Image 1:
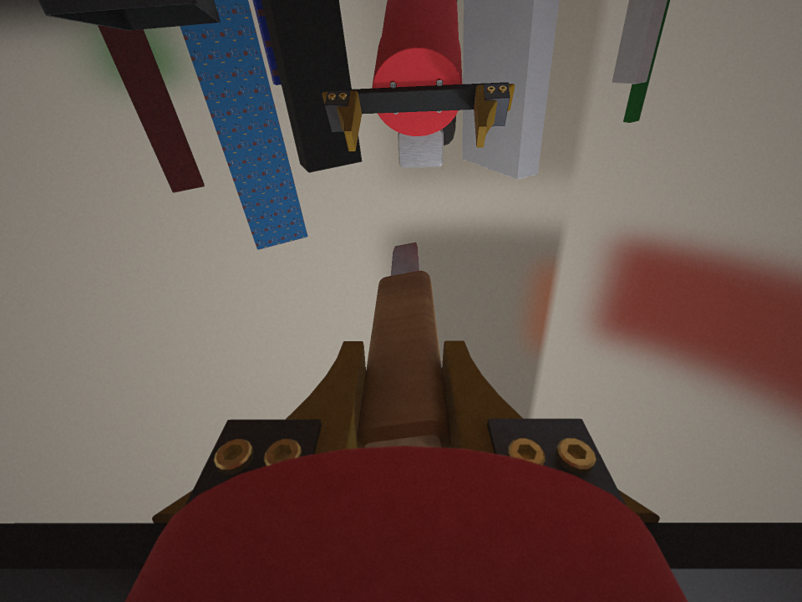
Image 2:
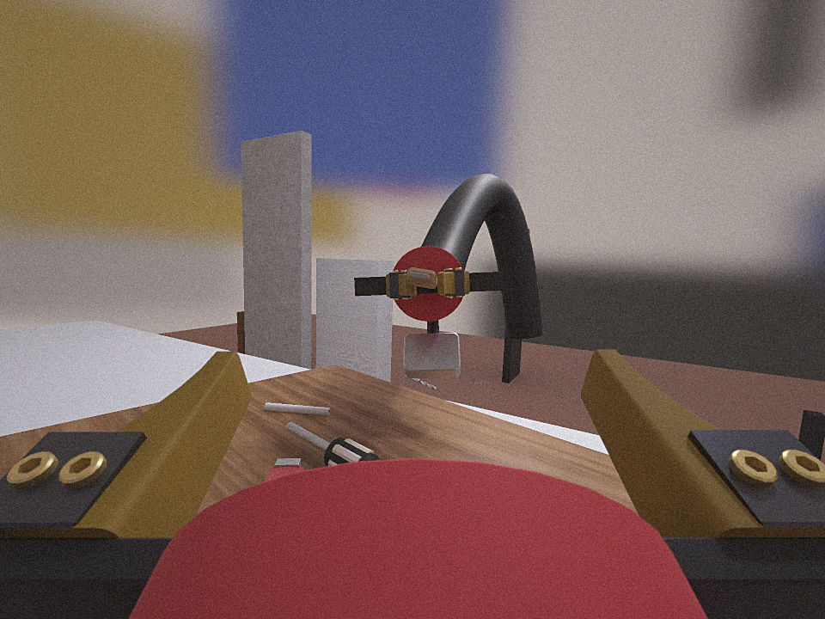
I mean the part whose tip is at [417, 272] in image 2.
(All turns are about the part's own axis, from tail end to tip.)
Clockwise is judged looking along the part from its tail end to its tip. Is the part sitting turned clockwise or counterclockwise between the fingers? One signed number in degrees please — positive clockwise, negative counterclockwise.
-11.5
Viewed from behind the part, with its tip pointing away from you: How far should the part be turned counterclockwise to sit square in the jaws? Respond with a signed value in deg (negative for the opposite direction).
-11.5
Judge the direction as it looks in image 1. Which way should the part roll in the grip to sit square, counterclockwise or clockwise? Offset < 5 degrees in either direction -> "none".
clockwise
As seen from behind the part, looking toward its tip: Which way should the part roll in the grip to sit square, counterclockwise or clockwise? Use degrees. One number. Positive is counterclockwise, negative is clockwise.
-11.5
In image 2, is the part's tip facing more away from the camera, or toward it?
toward
